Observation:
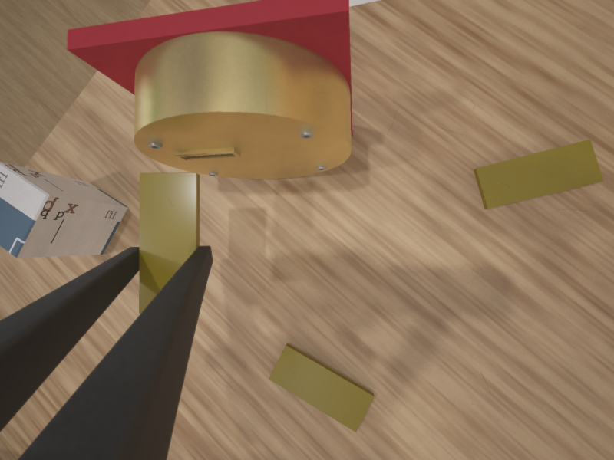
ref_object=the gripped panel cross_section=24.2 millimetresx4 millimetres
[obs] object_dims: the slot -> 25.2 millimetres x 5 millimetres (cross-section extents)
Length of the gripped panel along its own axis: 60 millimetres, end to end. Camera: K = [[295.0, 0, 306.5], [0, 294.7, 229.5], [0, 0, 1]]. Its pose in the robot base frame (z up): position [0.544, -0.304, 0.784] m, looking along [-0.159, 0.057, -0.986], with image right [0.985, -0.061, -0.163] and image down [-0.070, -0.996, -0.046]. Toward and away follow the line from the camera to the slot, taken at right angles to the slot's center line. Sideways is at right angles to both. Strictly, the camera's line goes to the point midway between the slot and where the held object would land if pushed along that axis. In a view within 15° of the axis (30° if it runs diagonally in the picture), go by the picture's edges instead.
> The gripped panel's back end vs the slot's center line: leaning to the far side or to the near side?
far side
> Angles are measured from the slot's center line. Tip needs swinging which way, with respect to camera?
Away from the camera.
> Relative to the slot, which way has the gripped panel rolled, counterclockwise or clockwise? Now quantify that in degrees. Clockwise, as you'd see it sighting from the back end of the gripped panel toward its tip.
9 degrees clockwise
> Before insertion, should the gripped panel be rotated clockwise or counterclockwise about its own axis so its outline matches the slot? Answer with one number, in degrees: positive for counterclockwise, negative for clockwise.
9
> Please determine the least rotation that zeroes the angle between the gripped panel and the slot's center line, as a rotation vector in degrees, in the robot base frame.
[-2, 0, 1]
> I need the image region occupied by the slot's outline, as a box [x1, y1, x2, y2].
[179, 153, 236, 160]
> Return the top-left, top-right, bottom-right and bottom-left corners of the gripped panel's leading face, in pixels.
(139, 172), (196, 172), (199, 174), (144, 174)
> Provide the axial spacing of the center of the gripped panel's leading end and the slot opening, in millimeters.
9
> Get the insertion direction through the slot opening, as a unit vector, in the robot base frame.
[0.05, 1.00, 0.00]
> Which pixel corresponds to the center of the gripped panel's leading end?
(170, 173)
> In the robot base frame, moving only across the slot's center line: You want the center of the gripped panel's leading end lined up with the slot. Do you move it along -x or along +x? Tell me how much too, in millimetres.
14 mm +x
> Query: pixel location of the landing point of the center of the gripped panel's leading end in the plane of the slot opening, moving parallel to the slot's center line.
(170, 154)
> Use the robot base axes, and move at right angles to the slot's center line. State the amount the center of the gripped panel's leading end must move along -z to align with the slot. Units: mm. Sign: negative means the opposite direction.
7
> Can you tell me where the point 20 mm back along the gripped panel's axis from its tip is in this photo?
(170, 219)
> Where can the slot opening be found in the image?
(208, 156)
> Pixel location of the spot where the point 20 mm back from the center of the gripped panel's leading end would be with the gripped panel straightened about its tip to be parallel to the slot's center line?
(169, 219)
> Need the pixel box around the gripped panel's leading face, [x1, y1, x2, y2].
[139, 172, 199, 174]
